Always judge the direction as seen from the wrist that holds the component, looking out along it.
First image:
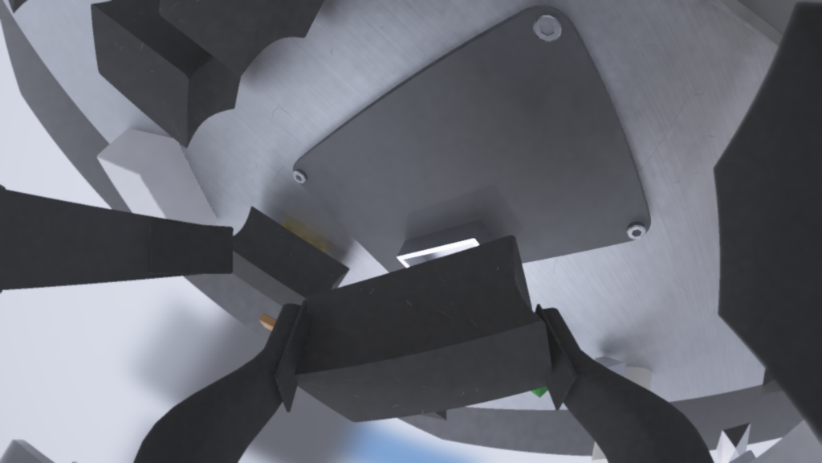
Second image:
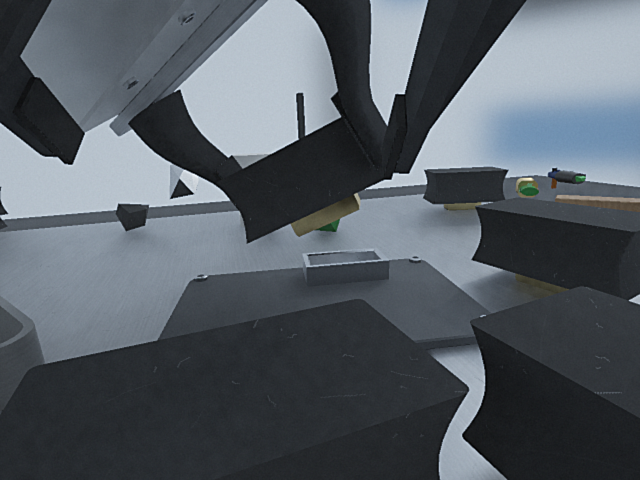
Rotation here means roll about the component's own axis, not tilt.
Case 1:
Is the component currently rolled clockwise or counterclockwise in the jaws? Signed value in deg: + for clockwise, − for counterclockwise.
-25
